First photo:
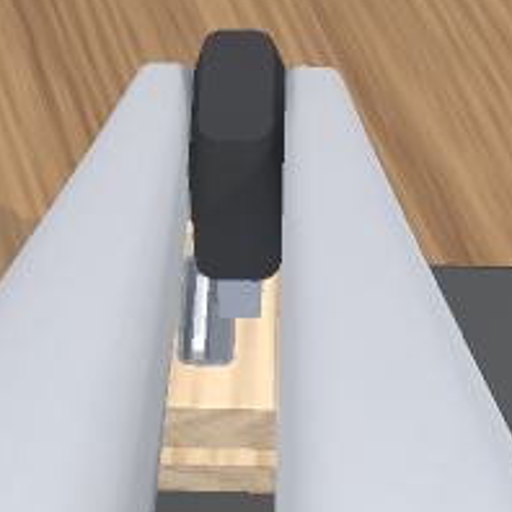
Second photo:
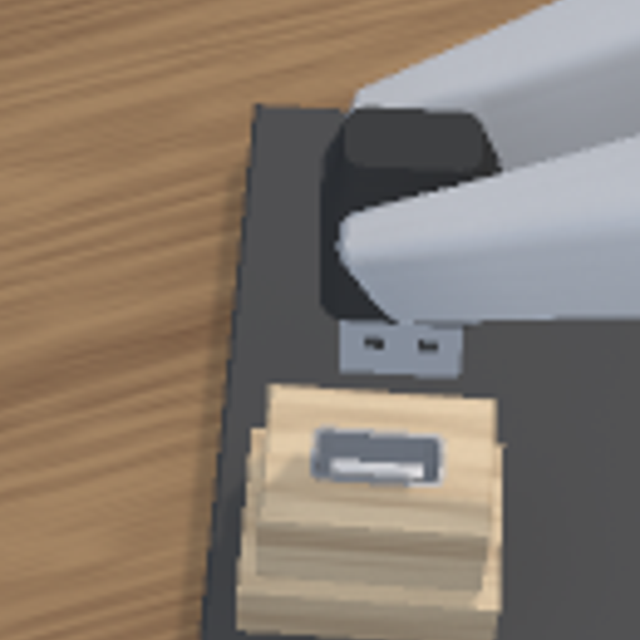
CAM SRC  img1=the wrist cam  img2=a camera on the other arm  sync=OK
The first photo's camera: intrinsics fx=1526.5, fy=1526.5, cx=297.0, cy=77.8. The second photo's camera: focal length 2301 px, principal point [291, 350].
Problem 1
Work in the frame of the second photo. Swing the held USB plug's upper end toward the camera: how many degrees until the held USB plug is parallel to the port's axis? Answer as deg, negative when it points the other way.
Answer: -0.2

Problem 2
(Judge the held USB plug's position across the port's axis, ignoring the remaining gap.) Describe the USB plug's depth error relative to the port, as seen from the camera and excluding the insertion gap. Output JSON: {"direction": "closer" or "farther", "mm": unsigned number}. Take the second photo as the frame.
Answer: {"direction": "farther", "mm": 4.1}

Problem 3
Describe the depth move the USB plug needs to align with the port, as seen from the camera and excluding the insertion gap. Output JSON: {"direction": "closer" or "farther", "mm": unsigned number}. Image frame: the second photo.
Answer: {"direction": "closer", "mm": 4.1}

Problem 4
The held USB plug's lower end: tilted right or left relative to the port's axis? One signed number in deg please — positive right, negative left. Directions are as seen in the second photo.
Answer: +1.0
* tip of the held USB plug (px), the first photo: [241, 268]
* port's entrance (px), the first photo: [208, 309]
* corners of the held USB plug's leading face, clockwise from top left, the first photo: [223, 220], [264, 221], [261, 319], [218, 318]
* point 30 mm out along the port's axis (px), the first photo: [199, 178]
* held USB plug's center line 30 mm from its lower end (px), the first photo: [237, 116]
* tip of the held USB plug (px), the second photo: [399, 356]
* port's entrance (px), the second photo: [378, 457]
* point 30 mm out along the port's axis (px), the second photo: [392, 294]
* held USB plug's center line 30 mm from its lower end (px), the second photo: [411, 175]
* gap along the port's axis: 13.1 mm
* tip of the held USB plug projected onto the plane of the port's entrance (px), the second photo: [392, 424]
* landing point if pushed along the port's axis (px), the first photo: [243, 320]
